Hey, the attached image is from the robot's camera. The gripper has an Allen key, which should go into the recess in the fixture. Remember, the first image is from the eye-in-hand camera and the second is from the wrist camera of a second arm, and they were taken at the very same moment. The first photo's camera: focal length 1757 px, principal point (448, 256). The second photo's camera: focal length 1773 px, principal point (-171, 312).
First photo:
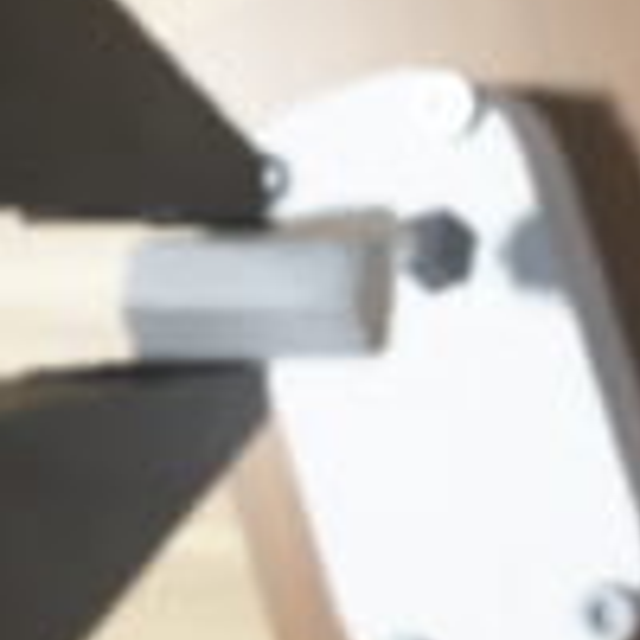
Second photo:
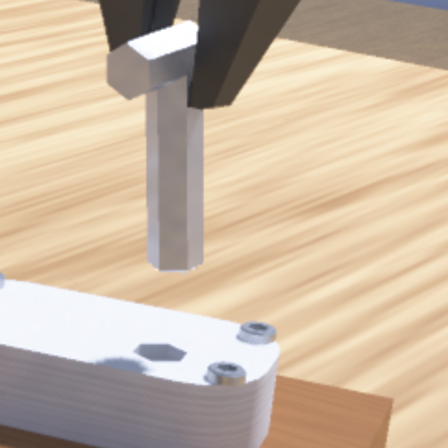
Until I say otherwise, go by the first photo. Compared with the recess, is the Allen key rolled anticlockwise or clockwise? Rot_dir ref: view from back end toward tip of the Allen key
clockwise
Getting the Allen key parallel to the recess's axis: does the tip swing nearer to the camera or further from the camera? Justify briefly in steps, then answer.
Tip at (370, 244)
30 mm back along its center line: (246, 284)
If it were straight, that would be at (216, 252)
The difference has a component of 26.5 px nearer to the camera
At about 11.58 px/mm, that's 26.5 / 11.58 = 2.3 mm
Its back end leans asin(2.3 / 30) = 4° that way, so its tip points further from the camera
Final answer: nearer
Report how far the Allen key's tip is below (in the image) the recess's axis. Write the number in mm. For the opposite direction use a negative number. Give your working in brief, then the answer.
Tip at (370, 244), recess at (437, 250)
Gap along the axis ≈ 16.6 mm
Pushed straight in, it lands at (434, 241)
Its miss has a component of 8.9 px toward the top of the picture
Scale that way ≈ 9.81 px/mm
Offset = 8.9 / 9.81 = 0.9 mm
Final answer: -0.9
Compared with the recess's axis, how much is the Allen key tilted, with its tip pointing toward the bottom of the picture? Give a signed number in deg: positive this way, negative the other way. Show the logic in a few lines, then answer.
Tip at (370, 244)
30 mm back along its center line: (246, 284)
If it were straight, that would be at (216, 252)
The difference has a component of 33.7 px toward the bottom of the picture
At about 12.98 px/mm, that's 33.7 / 12.98 = 2.6 mm
Its back end leans asin(2.6 / 30) = 5° that way, so its tip points toward the top of the picture
Final answer: -5
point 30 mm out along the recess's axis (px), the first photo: (312, 258)
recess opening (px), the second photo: (159, 352)
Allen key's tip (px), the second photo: (175, 265)
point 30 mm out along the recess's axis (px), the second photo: (178, 191)
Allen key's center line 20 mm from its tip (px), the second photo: (174, 155)
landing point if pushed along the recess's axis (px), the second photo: (165, 353)
